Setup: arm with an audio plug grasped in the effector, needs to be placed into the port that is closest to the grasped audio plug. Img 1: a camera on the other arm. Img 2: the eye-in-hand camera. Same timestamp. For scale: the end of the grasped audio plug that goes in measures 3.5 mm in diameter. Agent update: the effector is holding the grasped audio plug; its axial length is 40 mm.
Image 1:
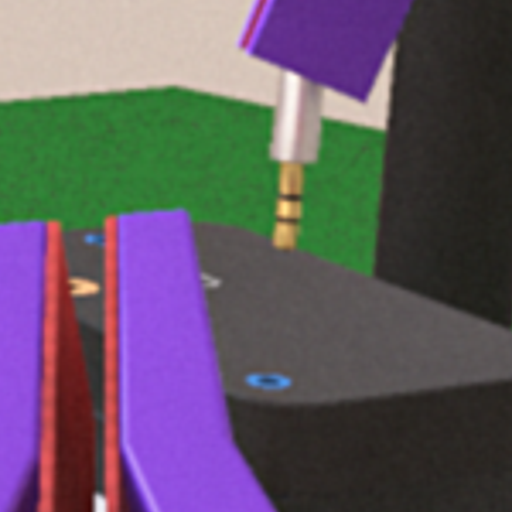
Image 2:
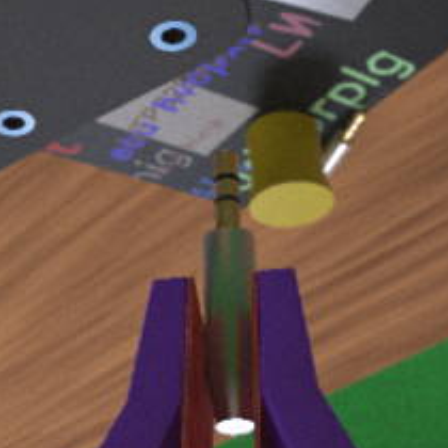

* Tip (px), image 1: (285, 249)
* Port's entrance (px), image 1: (268, 381)
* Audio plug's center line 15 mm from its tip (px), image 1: (294, 152)
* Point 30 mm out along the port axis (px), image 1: (281, 197)
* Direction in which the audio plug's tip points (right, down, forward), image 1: [-0.09, 0.96, 0.25]
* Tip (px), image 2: (225, 155)
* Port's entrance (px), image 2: (173, 36)
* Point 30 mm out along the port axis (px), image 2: (185, 203)
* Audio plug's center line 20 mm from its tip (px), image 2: (230, 280)
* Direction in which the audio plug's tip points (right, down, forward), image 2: [-0.05, -0.91, 0.40]
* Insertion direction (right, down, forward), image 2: [-0.11, -0.92, 0.37]
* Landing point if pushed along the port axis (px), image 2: (213, 28)
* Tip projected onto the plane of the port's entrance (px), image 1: (274, 392)
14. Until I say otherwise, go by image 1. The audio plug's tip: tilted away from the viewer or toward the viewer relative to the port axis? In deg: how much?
Toward, 3°
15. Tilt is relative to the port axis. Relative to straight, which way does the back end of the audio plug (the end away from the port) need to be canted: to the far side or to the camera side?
Camera side
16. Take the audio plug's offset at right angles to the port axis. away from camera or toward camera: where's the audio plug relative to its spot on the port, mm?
toward camera, 6.0 mm
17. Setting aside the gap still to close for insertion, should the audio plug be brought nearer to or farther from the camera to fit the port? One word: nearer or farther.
farther
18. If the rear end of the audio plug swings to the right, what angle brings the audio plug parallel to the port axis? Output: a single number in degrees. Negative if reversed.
-1
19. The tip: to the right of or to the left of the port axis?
Right
